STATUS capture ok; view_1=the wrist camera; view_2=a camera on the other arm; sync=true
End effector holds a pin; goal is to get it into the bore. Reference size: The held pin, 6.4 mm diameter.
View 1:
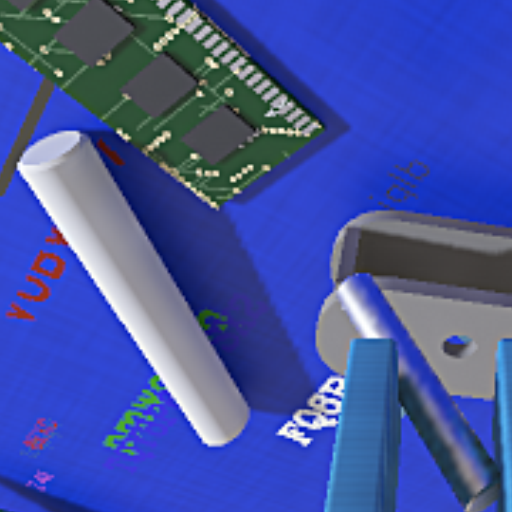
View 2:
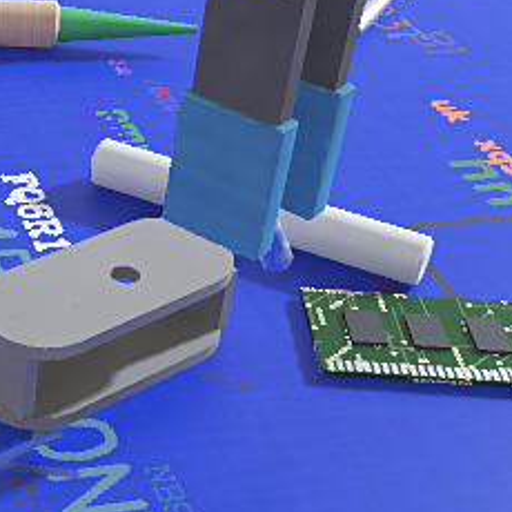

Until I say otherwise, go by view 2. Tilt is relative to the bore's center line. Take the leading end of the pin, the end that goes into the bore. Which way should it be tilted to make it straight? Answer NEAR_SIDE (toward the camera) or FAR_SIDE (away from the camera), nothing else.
NEAR_SIDE
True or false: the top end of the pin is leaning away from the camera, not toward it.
False
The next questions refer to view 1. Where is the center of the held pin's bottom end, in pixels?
(354, 286)
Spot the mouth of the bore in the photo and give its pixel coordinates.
(459, 346)
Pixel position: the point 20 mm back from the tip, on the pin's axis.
(415, 383)
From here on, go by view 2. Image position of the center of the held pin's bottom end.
(277, 259)
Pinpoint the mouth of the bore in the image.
(125, 274)
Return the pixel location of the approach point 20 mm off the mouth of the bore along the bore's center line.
(136, 194)
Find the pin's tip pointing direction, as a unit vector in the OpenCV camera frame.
[0.41, 0.49, 0.77]
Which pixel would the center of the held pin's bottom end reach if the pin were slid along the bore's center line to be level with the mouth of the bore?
(270, 289)
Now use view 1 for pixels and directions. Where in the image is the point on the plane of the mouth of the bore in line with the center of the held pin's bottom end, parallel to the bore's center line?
(359, 252)
